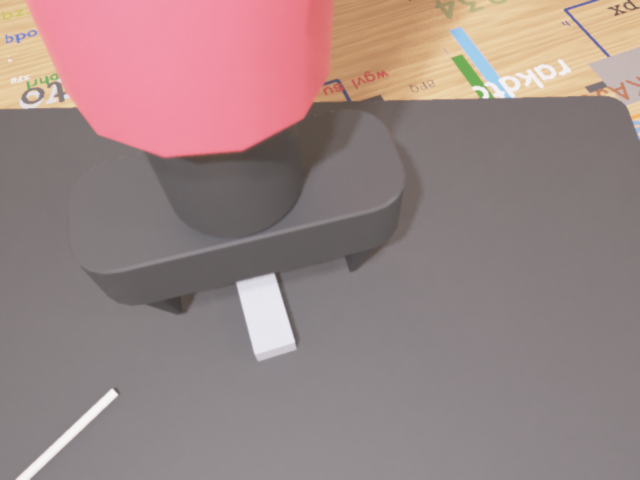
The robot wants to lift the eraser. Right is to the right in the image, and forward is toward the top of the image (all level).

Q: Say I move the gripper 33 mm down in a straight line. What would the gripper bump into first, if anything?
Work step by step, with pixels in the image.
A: Path of the gripper's tip: [265, 283] to [272, 307]
Height above the table: 7 mm to -26 mm
After 7 mm, a finger hits the table at [344, 261].
Answer: The table
